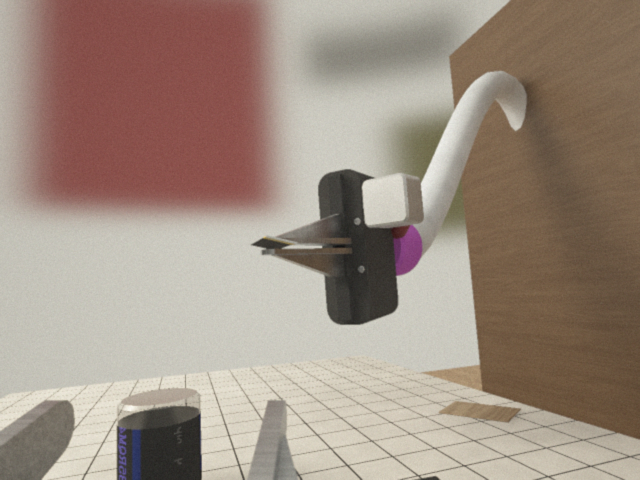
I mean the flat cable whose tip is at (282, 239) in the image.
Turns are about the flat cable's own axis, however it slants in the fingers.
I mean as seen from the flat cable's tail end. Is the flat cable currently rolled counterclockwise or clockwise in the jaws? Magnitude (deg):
counterclockwise, 16°
